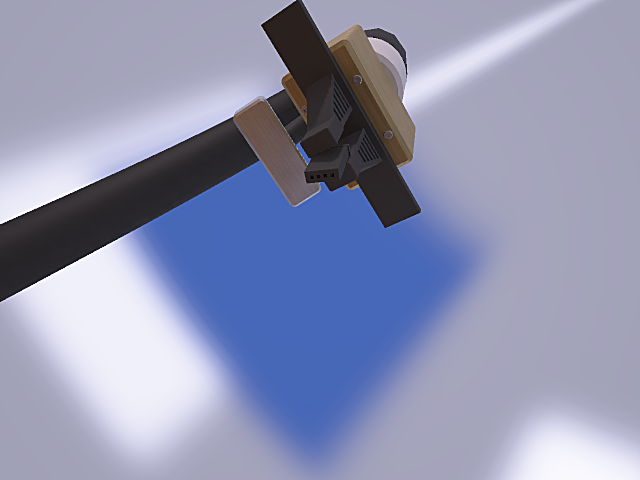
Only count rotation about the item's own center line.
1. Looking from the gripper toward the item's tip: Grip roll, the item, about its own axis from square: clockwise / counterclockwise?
Counterclockwise
